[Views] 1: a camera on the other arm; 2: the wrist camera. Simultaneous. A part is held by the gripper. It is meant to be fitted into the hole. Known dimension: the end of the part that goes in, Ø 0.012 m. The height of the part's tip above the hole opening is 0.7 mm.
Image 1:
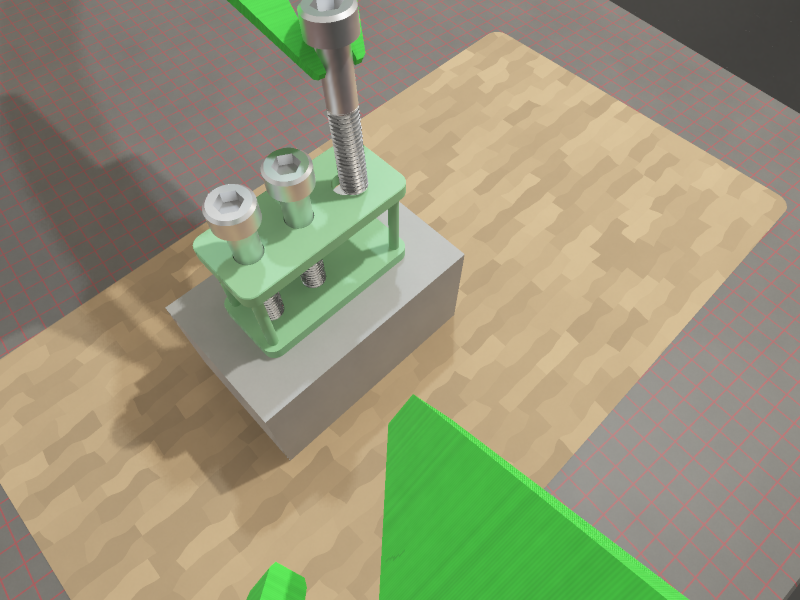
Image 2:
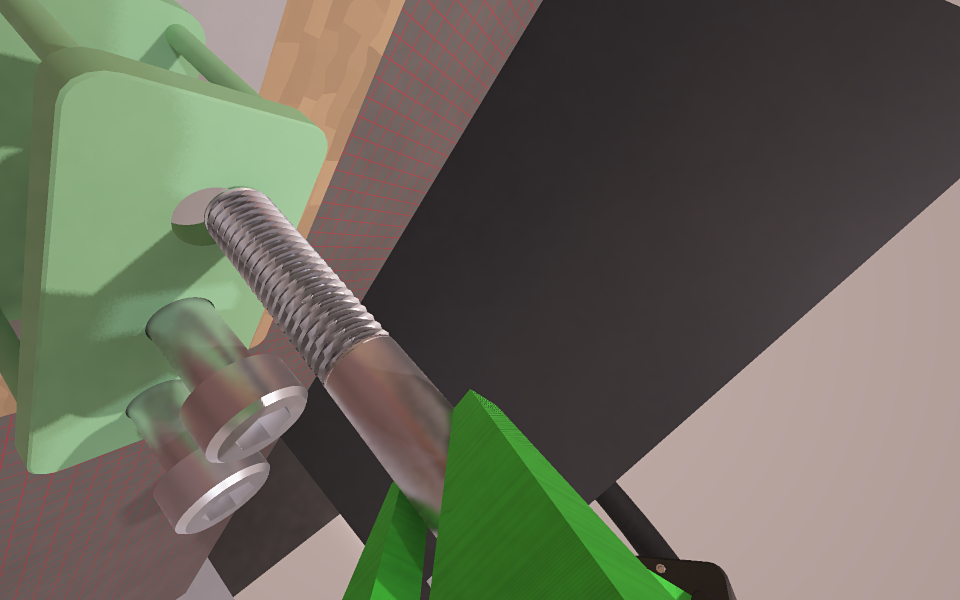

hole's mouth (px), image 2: (211, 217)
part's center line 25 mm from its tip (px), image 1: (347, 137)
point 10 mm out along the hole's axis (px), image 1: (343, 166)

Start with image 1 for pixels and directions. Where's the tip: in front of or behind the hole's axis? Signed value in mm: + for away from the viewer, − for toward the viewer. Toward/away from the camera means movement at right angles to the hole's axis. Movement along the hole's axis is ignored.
-2.4

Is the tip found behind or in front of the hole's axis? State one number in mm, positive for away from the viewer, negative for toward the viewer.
-2.4
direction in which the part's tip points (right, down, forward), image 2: [-0.68, -0.64, 0.36]
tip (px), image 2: (239, 214)
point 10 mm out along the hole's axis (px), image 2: (243, 253)
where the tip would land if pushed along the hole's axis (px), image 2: (237, 212)

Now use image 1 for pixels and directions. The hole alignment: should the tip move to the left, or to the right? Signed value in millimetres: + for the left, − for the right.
+3.5

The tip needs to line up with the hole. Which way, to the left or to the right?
left
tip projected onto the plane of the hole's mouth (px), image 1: (354, 187)

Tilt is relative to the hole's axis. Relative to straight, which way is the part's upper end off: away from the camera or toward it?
Its upper end is off away from the camera.

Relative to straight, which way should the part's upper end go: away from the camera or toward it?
Its upper end should go toward the camera.

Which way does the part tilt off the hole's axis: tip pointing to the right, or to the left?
right

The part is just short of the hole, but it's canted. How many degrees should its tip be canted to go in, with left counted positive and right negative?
+2°
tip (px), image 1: (354, 186)
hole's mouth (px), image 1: (345, 183)
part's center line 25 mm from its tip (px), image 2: (311, 302)

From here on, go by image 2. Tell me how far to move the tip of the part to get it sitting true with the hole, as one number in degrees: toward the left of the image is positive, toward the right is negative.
3°

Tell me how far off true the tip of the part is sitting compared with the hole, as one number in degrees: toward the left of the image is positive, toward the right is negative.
-3°
